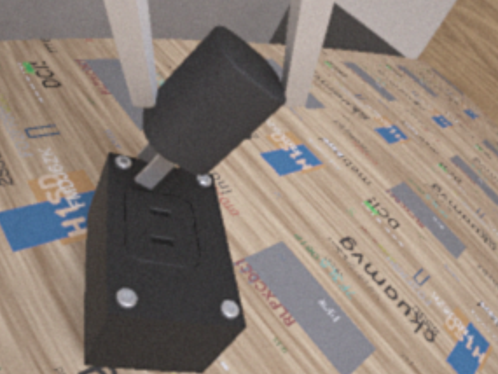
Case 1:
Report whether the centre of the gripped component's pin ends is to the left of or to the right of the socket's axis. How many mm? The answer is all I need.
14 mm left
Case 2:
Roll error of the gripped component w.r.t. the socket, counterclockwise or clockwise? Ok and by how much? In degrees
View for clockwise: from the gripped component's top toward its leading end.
4° clockwise
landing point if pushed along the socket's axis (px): [136, 187]
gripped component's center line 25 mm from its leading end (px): [189, 124]
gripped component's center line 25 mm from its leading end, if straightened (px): [167, 114]
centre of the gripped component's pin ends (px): [143, 171]
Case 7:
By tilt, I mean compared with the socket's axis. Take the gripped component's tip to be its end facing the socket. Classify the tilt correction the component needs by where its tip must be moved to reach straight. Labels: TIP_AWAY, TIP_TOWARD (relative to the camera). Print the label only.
TIP_AWAY
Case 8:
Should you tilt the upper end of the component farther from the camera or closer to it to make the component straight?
closer
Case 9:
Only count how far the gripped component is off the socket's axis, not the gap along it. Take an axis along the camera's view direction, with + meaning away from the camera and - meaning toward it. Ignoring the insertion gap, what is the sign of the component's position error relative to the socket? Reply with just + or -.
+
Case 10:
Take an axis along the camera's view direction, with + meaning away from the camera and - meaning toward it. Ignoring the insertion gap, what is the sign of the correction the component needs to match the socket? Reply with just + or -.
-
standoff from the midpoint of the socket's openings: 8 mm
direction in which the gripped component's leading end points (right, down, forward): [-0.67, 0.59, 0.46]
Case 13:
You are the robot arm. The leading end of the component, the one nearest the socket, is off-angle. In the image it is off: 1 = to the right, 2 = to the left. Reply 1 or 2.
2
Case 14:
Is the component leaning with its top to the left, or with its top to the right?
Top to the right
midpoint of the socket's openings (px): [161, 226]
